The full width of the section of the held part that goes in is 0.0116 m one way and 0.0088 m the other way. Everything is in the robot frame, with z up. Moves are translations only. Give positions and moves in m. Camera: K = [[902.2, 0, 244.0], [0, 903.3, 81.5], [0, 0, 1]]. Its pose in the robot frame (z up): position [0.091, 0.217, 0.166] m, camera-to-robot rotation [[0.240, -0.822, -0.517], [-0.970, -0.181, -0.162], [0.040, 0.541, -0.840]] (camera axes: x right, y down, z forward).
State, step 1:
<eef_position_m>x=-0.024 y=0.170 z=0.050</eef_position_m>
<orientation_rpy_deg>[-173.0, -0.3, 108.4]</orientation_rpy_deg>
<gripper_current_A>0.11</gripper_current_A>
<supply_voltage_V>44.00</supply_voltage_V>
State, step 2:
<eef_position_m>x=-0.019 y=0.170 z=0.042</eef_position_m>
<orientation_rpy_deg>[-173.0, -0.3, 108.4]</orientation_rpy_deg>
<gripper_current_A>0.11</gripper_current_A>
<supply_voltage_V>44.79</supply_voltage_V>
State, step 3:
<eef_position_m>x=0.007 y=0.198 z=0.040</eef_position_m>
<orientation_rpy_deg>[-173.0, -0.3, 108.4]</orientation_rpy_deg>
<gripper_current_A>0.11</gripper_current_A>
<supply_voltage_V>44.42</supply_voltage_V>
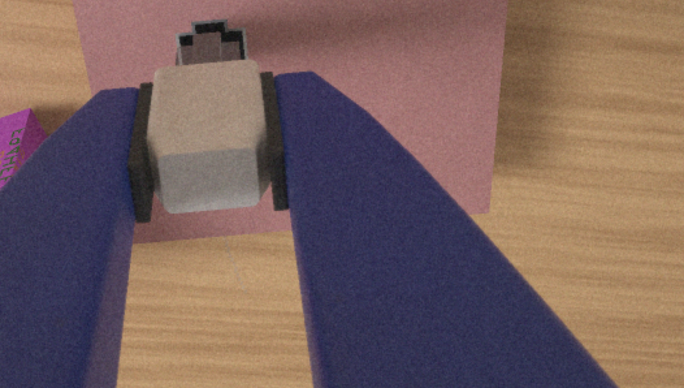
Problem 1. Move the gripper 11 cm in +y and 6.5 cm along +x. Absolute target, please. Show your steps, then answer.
Now at x=0.007 y=0.198 z=0.040
Move by x=0.065 y=0.110 z=0.000
x: 0.007 + 0.065 = 0.072
y: 0.198 + 0.110 = 0.308
z: 0.040 + 0.000 = 0.040
Final answer: x=0.072 y=0.308 z=0.040
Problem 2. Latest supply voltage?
44.42 V
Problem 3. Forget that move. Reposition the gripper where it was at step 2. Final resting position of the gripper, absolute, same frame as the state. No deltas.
x=-0.019 y=0.170 z=0.042
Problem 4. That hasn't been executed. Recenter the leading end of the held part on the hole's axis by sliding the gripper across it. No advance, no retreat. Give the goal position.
x=0.006 y=0.197 z=0.040
